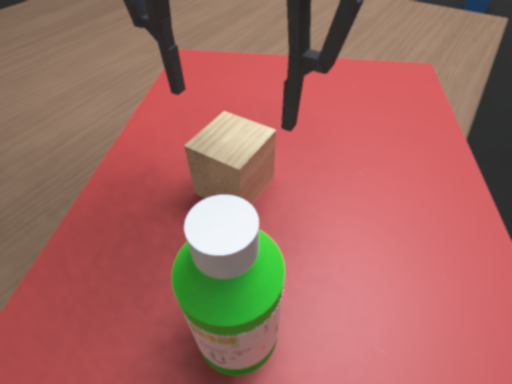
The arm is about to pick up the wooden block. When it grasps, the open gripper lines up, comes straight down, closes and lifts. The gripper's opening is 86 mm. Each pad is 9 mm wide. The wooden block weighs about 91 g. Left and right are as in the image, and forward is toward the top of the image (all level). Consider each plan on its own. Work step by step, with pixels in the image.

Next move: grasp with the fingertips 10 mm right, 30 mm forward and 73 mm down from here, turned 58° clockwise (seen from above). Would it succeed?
Open fingertips: (245, 127) and (249, 188)
Their height above the table: 11 mm
Way in: a finger hits the wooden block at (253, 150).
Answer: No

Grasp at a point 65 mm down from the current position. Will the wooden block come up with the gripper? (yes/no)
Open fingertips: (195, 156) and (279, 189)
Their height above the table: 18 mm
Way in: clear.
The fingers overlap it by 37 mm from their tips.
Width at the pads: 51 mm
Once gripped, the pads press on it head-on.
Weight: about 91 g
Center of mass: (233, 163), 2 mm horizontally from the middle of where it's gripped
The pads can hold that.
Answer: yes

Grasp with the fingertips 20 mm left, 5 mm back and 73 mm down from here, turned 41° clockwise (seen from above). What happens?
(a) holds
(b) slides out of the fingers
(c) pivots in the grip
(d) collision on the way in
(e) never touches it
Open fingertips: (201, 152) and (227, 219)
Their height above the table: 10 mm
Way in: clear.
The fingers overlap it by 45 mm from their tips.
They meet a corner or a slope.
That's too steep for friction to hold.
Answer: b
